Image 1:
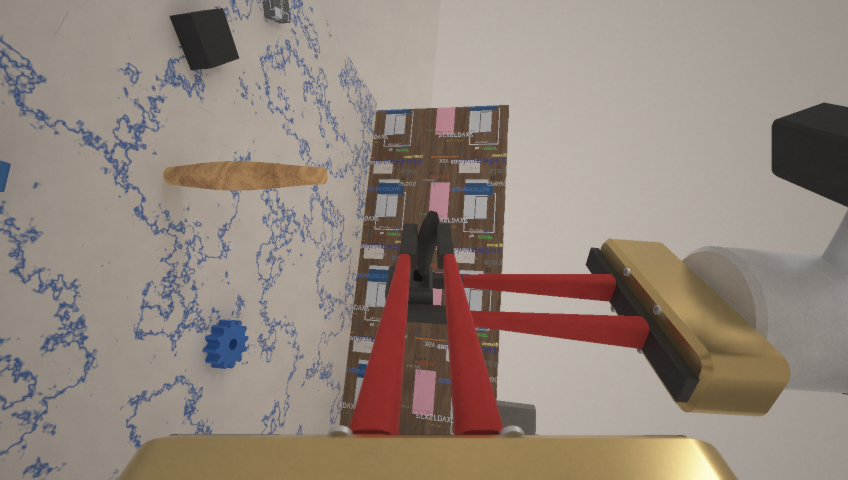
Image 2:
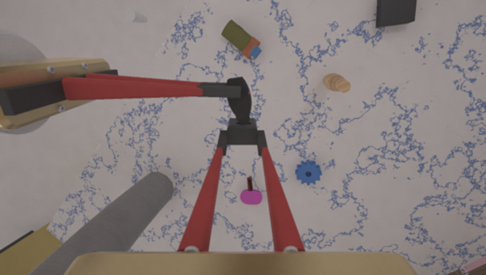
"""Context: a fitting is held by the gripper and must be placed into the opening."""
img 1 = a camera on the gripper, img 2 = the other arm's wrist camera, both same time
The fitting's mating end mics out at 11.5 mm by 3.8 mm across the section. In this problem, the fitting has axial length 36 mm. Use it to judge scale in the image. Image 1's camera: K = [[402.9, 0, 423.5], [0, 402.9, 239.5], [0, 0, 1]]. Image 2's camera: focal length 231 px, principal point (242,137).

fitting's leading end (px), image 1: (424,272)
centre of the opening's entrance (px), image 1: (418,274)
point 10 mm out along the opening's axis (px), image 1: (417,258)
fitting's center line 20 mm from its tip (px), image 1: (427,243)
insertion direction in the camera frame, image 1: [0.01, 0.88, 0.47]
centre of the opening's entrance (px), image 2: (243,123)
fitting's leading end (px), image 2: (244,123)
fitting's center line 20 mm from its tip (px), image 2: (239,99)
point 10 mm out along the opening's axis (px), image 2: (243,111)
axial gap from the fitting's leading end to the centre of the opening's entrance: 1 mm
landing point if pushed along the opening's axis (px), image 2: (244,124)
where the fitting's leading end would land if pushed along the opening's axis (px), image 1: (424,274)
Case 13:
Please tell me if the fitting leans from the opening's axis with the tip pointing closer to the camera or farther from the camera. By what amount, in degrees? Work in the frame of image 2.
5° farther
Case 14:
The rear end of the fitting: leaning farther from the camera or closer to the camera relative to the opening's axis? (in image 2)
closer
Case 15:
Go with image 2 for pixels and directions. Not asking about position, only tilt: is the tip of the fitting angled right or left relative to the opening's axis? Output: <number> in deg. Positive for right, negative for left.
12
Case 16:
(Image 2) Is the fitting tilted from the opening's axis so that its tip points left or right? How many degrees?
12° right
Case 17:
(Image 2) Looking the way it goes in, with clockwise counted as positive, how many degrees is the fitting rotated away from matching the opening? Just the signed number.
+20
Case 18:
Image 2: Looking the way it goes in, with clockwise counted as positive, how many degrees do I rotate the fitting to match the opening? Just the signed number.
-20
